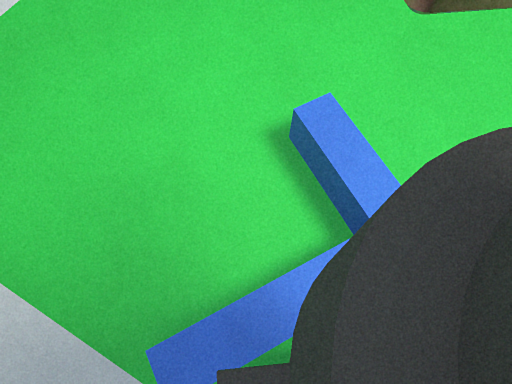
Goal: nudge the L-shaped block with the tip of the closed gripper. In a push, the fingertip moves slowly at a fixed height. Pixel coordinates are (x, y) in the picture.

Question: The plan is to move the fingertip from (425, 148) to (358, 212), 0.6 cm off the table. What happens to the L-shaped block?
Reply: It slides along with almost no turn.
